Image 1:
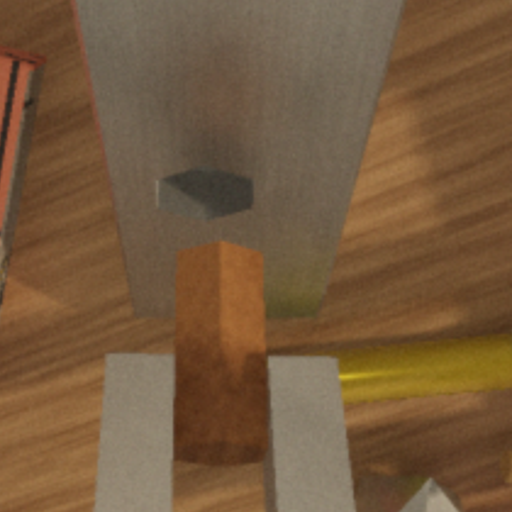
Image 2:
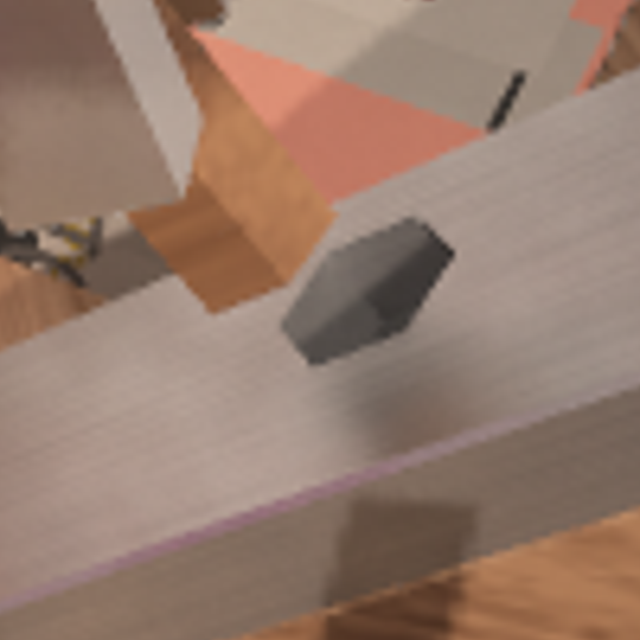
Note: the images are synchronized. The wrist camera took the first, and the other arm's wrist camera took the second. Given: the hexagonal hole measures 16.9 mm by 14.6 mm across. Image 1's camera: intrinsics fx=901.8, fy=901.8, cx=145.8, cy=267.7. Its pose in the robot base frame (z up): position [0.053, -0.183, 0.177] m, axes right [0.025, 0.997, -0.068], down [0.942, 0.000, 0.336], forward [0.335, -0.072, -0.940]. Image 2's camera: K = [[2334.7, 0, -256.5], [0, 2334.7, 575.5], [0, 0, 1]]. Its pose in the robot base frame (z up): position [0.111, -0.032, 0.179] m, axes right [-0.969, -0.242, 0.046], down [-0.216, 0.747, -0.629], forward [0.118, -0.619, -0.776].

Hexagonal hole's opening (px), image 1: [205, 194]
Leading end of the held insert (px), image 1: [218, 262]
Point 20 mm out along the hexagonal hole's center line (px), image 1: [204, 317]
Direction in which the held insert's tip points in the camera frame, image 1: [0.03, -0.90, 0.43]
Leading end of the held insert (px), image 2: [260, 248]
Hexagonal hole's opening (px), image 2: [364, 290]
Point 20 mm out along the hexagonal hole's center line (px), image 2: [232, 126]
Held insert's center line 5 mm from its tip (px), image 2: [226, 207]
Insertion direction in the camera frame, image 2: [0.65, 0.60, 0.47]
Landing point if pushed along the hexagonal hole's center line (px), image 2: [322, 323]
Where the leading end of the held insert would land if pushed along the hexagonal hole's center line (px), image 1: [218, 207]

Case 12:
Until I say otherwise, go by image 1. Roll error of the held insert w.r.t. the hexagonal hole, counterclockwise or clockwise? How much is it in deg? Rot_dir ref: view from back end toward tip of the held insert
2° clockwise

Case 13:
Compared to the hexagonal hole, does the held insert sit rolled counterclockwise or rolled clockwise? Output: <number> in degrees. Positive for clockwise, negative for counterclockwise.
2

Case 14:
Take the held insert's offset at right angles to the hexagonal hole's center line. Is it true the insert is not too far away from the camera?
No

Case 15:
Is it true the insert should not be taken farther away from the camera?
Yes

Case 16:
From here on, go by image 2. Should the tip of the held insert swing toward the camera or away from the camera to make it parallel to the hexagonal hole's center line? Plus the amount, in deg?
0°

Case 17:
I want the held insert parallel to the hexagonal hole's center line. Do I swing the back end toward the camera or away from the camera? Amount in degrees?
0°
